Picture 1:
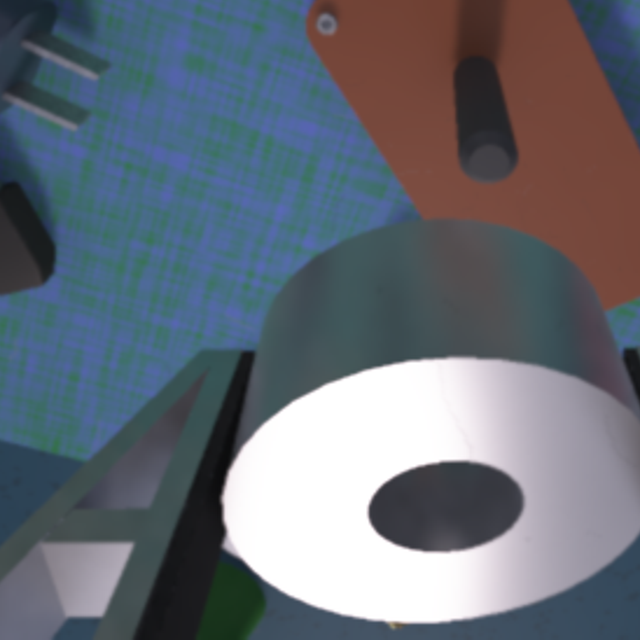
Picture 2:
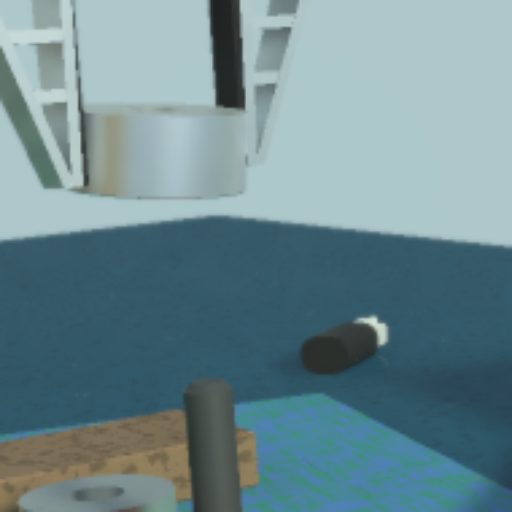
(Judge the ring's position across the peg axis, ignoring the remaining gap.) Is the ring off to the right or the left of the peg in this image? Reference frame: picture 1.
The left
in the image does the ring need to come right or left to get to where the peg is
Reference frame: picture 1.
right
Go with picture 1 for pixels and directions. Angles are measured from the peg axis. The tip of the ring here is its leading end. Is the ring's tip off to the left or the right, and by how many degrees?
The left, 2.9°
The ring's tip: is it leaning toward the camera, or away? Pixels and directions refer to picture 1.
toward
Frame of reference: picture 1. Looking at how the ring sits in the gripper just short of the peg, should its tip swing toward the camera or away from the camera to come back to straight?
Its tip should swing 5.7° away from the camera.
